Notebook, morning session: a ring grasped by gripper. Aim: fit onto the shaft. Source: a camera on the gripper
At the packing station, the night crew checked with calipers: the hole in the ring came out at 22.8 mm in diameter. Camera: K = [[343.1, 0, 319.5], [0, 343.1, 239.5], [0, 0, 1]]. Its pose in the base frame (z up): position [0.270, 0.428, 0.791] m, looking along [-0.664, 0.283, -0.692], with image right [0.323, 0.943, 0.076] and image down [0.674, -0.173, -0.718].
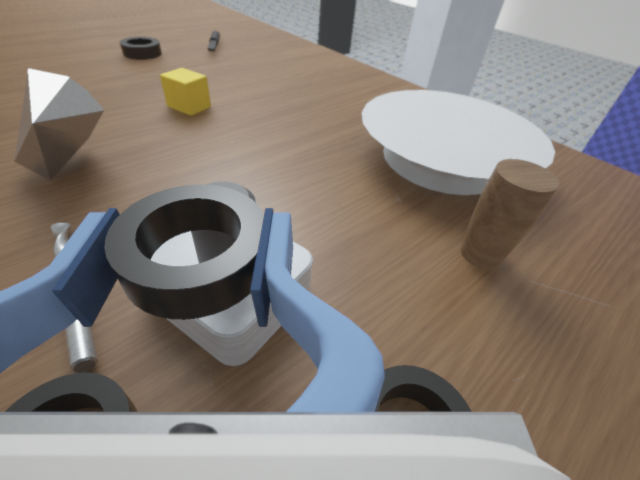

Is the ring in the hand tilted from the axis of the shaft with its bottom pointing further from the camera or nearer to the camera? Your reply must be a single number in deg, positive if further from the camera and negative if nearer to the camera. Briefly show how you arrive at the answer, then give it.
If it were straight, the ring would be seen about 44° from end-on
It's seen about 44° from end-on
Its top leans 44 - 44 = 0°
Final answer: 0
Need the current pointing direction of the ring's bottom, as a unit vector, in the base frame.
[0.00, 0.00, -1.00]
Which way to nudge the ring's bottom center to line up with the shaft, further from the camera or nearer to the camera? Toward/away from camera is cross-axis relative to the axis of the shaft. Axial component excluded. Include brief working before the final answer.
Bottom at (198, 260), shaft at (220, 197)
Gap along the axis ≈ 0.1 mm
Pushed straight on, it lands at (198, 261)
Its miss has a component of 58.5 px nearer to the camera
Scale that way ≈ 2.37 px/mm
Offset = 58.5 / 2.37 = 24.7 mm
Final answer: further
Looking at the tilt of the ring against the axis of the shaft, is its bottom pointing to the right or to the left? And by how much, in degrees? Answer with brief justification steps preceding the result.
Bottom at (198, 260)
10 mm back along its center line: (190, 231)
If it were straight, that would be at (190, 231)
The difference has a component of 0.0 px to the right
At about 4.63 px/mm, that's 0.0 / 4.63 = 0.0 mm
Its top leans asin(0.0 / 10) = 0° that way
Final answer: 0°
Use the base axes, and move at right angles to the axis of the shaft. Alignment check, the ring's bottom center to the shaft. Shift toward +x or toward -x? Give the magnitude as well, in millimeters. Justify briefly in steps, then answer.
Move to the right ≈ 8.9 mm, along [-0.02, 1.00, 0.00]
Move further from the camera ≈ 24.7 mm, along [-1.00, -0.02, 0.00]
x: 8.9 × -0.02 + 24.7 × -1.0 = -24.9 mm
Final answer: 24.9 mm -x
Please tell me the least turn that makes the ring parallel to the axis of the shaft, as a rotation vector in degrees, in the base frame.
[0, 0, 0]
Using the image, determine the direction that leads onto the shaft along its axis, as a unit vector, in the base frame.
[0.00, 0.00, -1.00]
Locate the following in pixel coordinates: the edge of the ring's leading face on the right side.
(266, 247)
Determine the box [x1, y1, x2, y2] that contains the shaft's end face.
[190, 181, 248, 215]
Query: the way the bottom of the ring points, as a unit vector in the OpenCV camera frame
[-0.08, 0.72, 0.69]
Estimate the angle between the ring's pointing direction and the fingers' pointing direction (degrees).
90
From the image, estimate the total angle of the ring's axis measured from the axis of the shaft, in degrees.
0
